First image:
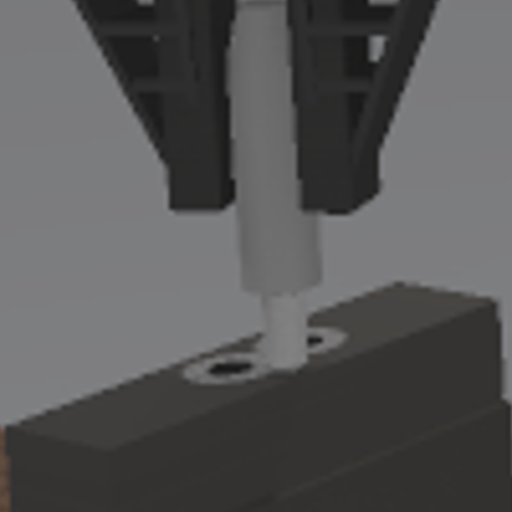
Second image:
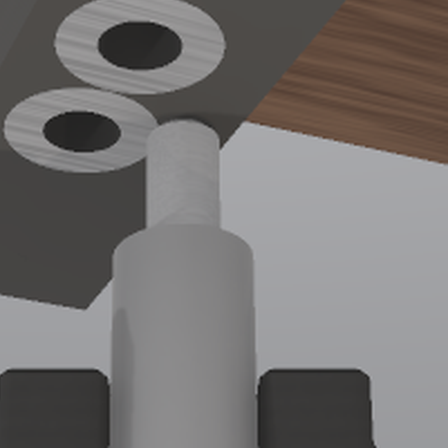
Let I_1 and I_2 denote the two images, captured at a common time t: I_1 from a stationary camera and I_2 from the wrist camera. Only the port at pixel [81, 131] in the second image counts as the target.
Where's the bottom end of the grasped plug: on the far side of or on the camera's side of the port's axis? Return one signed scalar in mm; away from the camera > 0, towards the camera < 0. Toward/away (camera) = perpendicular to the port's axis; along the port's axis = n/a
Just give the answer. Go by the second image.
-0.5

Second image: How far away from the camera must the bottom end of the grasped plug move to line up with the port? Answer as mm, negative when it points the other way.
0.5

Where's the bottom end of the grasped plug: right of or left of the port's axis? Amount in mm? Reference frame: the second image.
right, 7.7 mm

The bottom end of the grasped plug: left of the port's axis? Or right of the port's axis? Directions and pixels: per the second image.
right

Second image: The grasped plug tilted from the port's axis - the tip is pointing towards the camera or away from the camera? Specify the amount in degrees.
away, 1°

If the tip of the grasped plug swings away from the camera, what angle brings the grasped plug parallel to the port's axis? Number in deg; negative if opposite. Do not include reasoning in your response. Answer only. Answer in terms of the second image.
-1

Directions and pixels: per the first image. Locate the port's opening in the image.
[230, 368]

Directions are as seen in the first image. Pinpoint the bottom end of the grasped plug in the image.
[287, 367]

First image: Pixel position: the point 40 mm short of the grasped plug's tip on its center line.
[268, 60]

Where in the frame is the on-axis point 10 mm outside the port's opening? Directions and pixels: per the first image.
[224, 292]

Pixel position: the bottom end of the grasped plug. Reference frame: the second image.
[183, 132]

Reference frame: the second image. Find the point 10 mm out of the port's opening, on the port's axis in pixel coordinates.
[78, 247]

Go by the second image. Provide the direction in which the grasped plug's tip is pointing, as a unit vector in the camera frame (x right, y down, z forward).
[0.00, -0.90, 0.45]

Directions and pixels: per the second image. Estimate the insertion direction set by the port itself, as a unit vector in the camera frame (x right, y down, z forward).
[0.00, -0.90, 0.43]

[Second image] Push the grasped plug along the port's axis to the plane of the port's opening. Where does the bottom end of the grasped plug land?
[183, 130]

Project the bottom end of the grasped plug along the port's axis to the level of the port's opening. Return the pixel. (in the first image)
[287, 369]
